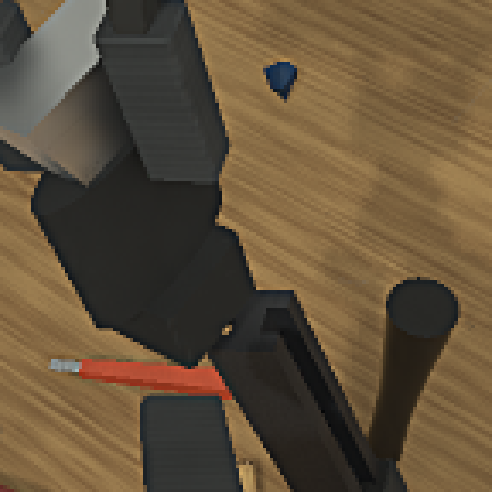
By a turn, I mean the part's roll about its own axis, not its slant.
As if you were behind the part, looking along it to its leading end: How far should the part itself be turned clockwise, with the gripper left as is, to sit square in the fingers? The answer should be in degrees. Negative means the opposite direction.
-20
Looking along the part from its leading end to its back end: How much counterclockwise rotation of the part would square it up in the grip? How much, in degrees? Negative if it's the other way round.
-20
